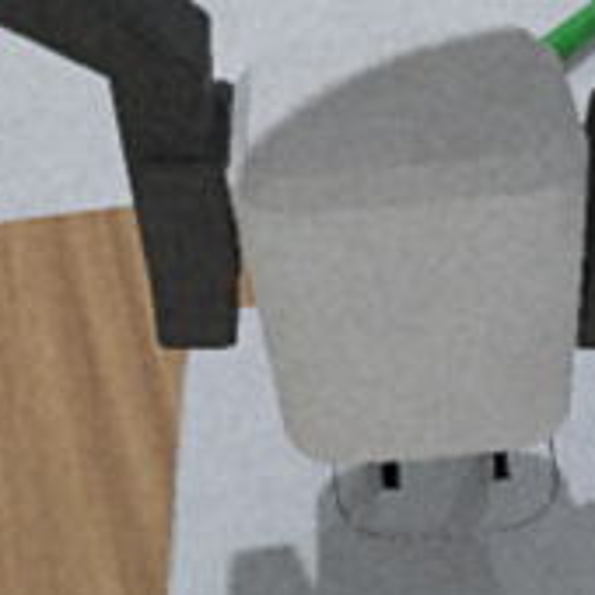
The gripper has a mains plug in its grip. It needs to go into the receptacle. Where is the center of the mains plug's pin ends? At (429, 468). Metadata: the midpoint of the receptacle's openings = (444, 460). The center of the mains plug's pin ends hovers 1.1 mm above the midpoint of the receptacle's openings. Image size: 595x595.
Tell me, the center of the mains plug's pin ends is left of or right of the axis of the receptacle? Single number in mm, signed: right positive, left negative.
-1.8

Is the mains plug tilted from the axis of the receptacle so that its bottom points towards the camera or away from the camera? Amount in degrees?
0 degrees
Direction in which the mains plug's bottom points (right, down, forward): [0.14, 0.63, 0.76]
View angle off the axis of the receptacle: 36 degrees
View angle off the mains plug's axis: 36 degrees
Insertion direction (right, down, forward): [0.14, 0.64, 0.76]
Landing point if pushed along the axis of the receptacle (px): (429, 474)
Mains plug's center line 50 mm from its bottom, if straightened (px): (403, 113)
